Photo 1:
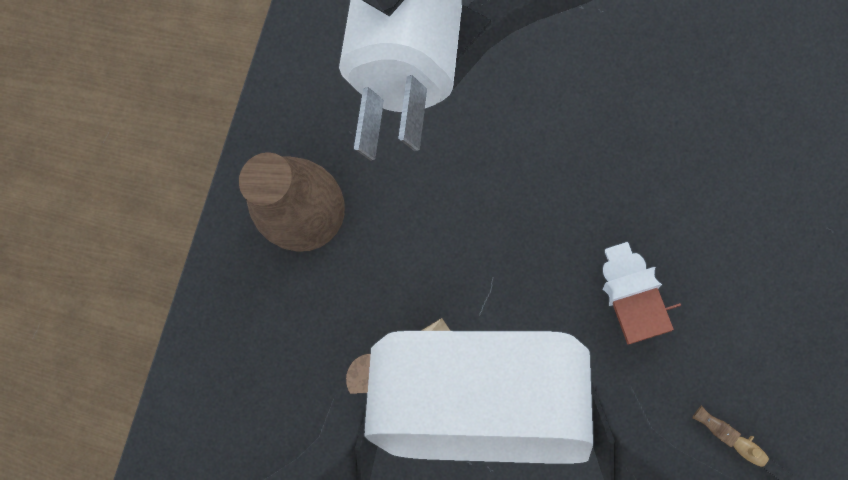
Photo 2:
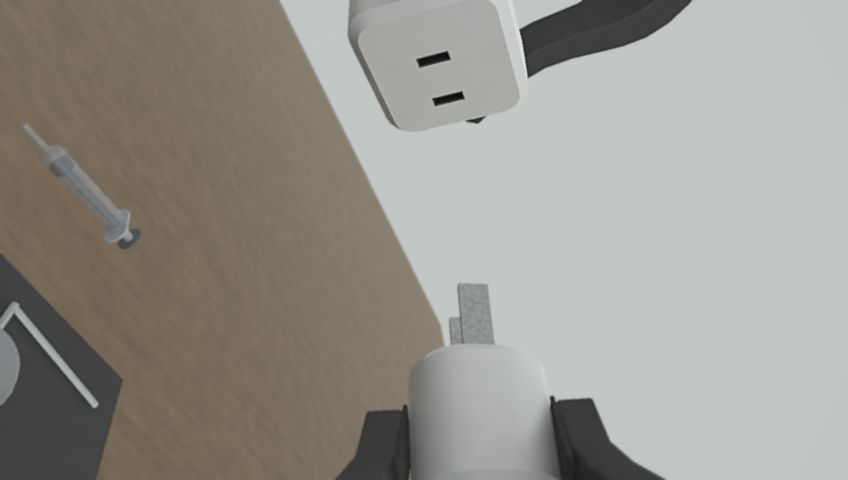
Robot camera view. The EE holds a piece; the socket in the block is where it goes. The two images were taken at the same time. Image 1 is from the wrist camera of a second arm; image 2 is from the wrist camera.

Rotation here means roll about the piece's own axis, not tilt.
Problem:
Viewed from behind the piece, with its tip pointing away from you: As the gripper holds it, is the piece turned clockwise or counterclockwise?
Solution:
clockwise
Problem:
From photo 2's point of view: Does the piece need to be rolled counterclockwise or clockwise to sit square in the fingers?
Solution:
counterclockwise
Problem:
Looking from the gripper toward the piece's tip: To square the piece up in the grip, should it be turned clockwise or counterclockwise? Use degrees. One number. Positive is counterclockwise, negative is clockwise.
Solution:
12
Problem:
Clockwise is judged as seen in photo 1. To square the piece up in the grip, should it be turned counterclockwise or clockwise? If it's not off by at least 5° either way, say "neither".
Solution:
clockwise
